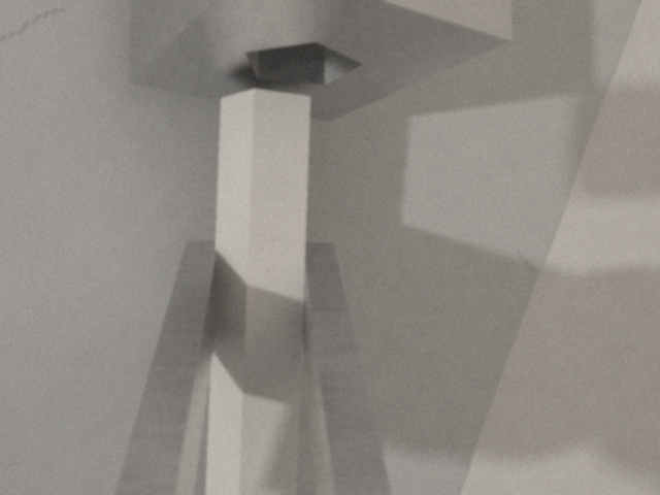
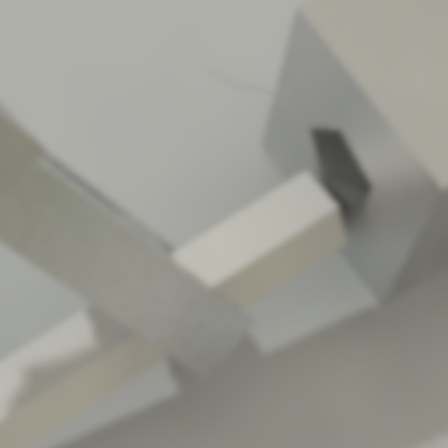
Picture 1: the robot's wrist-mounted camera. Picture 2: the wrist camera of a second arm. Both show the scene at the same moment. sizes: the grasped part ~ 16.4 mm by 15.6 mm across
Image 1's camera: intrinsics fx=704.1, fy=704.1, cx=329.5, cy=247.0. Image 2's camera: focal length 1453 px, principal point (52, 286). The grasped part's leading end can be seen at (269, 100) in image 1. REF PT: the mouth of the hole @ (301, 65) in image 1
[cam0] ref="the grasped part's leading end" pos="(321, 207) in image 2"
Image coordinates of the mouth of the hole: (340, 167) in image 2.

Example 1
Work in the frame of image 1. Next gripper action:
Tilt the grasped part's rear end 5° towards the camera, pivoting on its leading end. Twist it 27° clockwise, as seen from its rear end. Shift the grasped part 5.3 mm right and 11.6 mm towards the camera. Then guide it straight in.
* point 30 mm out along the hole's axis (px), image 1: (298, 248)
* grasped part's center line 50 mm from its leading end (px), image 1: (259, 381)
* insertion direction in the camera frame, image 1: [0.01, -0.99, 0.11]
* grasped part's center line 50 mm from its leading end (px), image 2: (106, 343)
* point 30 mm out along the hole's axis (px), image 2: (206, 242)
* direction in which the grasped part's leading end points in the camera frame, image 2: [0.84, -0.52, 0.13]
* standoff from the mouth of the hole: 2.4 mm
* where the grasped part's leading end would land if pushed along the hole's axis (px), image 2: (331, 201)
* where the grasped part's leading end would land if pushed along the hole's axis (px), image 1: (270, 87)

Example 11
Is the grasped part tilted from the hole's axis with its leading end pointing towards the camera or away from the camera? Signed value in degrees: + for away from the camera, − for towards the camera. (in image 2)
-4

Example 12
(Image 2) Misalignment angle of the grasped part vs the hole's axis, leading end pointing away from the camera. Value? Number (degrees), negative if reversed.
-4
